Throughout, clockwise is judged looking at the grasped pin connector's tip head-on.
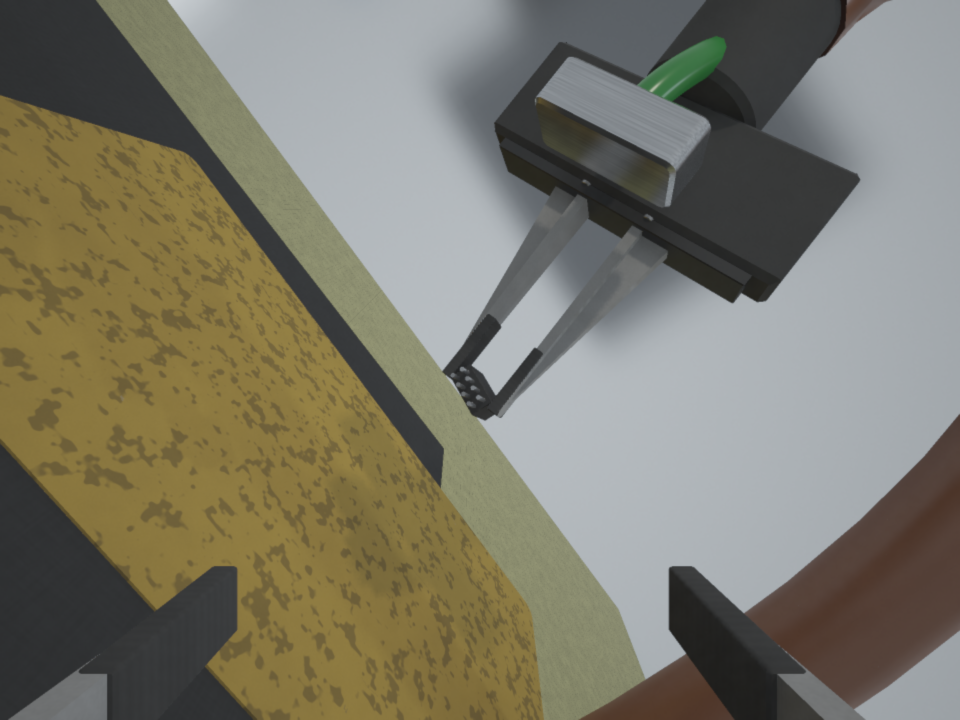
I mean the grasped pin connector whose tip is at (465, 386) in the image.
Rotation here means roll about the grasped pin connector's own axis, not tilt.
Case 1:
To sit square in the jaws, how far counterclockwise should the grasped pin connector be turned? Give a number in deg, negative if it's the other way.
+20
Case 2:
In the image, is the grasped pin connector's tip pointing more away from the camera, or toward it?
Toward
